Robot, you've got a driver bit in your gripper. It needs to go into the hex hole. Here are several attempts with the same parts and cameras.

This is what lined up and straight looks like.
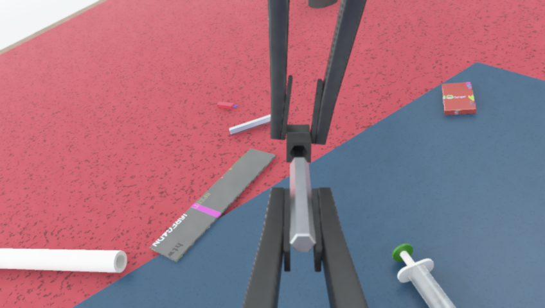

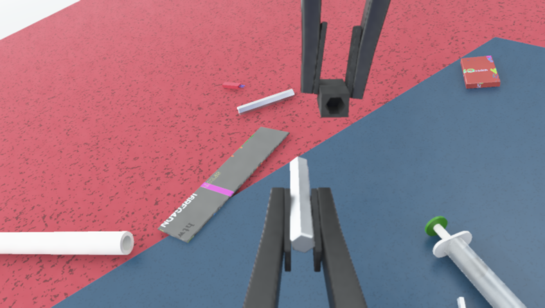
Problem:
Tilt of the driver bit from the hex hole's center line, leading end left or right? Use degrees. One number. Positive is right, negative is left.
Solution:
1
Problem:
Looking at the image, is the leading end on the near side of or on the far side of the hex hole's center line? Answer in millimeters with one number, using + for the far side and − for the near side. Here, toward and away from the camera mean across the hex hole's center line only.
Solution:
23
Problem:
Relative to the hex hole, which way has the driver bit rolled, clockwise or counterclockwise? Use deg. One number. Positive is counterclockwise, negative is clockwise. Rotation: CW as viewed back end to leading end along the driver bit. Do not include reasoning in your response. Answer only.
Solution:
-19

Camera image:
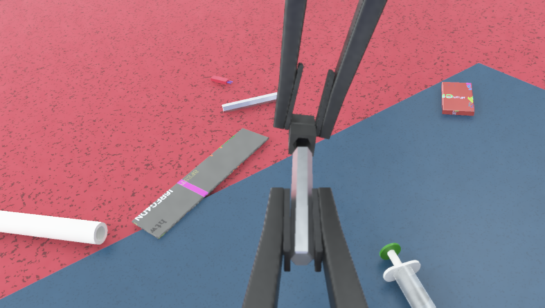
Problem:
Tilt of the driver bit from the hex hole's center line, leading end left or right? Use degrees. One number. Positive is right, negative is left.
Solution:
2
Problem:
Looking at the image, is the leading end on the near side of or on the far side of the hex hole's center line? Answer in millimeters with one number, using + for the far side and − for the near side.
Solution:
0
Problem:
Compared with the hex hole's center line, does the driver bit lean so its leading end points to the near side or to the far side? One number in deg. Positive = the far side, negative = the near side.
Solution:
-10
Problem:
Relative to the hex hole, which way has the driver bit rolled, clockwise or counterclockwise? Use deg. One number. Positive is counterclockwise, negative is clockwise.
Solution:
6
